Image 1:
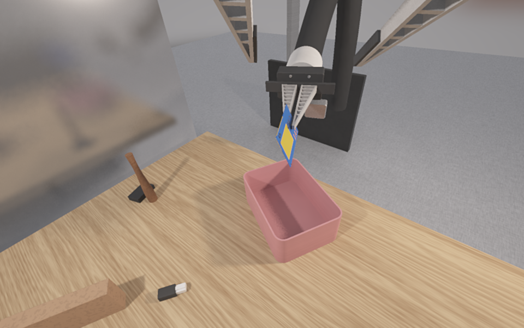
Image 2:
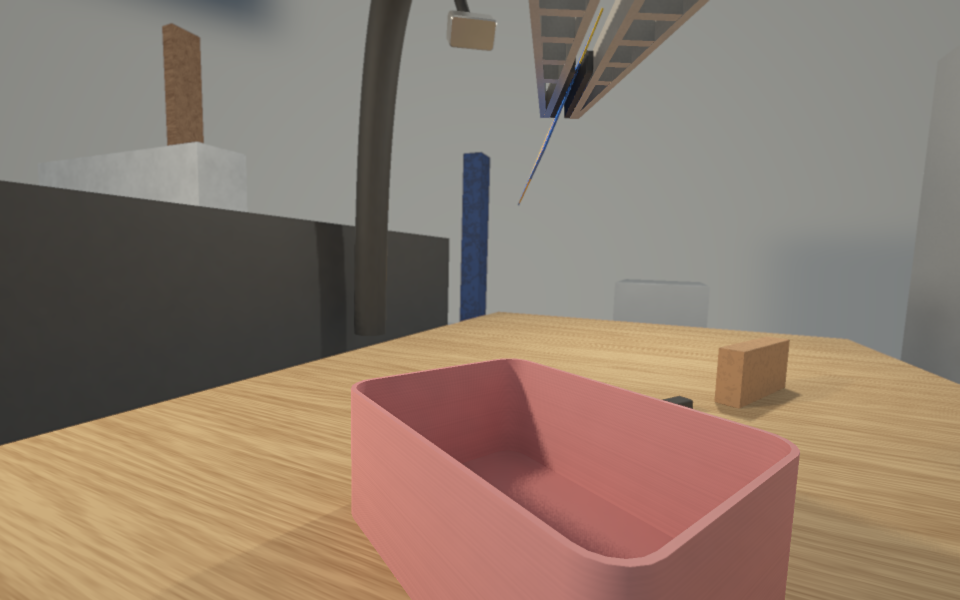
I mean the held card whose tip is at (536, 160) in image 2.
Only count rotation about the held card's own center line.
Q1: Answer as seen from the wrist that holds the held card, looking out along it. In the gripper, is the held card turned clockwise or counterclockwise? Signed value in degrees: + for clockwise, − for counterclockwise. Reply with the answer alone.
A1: 21.1
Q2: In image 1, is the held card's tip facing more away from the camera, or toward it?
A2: Toward
